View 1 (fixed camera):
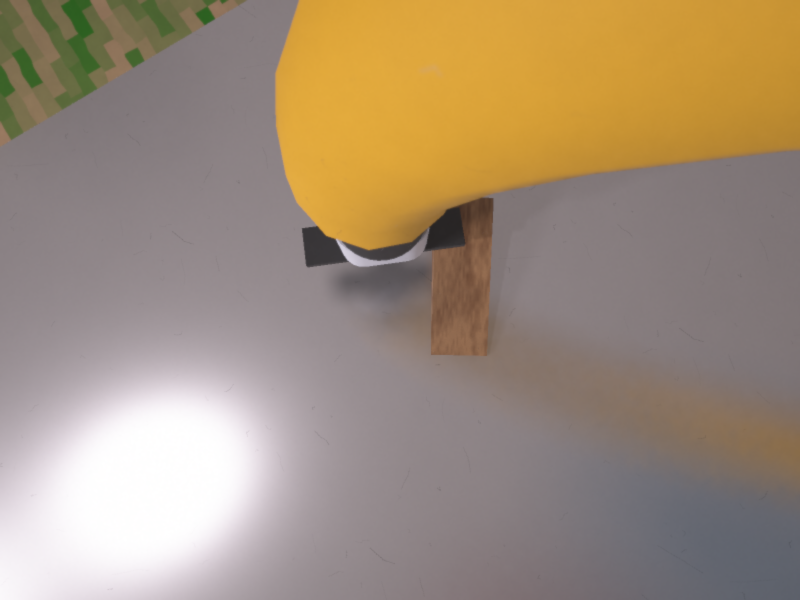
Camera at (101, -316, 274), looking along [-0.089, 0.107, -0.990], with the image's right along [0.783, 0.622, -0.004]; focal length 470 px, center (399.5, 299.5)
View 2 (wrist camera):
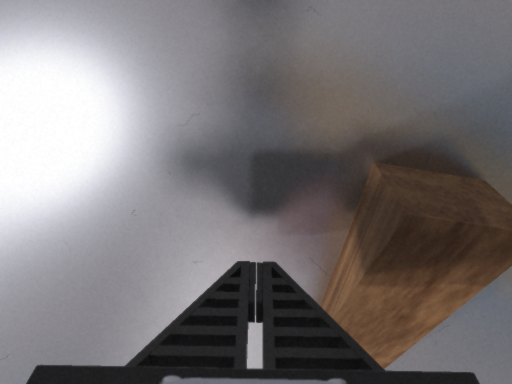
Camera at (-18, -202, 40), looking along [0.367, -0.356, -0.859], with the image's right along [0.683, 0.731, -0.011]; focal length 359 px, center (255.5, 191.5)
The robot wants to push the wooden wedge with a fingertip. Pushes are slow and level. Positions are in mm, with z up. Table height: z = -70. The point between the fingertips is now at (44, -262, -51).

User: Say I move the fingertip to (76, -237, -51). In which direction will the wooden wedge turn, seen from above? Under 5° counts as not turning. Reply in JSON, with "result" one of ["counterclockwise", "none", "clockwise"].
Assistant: {"result": "none"}

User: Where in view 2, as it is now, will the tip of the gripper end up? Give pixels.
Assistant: (370, 286)

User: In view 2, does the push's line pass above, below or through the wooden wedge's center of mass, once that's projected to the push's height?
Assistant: Through it

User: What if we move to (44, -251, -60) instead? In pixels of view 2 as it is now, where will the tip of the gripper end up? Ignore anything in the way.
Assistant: (279, 237)

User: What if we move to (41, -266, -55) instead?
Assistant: (241, 264)
